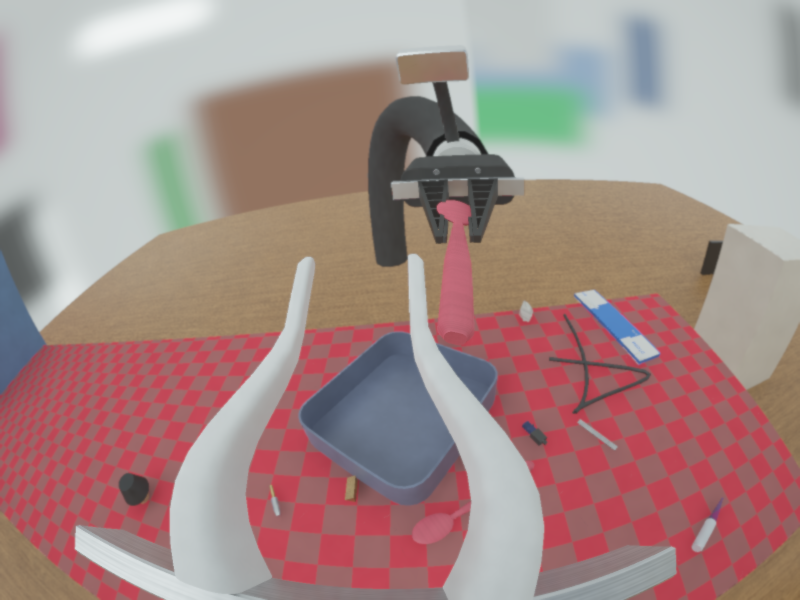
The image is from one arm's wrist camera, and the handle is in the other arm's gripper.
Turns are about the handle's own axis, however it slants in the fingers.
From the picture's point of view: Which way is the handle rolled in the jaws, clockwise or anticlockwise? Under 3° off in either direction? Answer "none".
clockwise
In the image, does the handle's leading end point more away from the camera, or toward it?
toward
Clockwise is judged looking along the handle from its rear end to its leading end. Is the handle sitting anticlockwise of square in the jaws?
yes
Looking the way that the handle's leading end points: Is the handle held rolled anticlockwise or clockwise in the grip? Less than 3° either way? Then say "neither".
anticlockwise
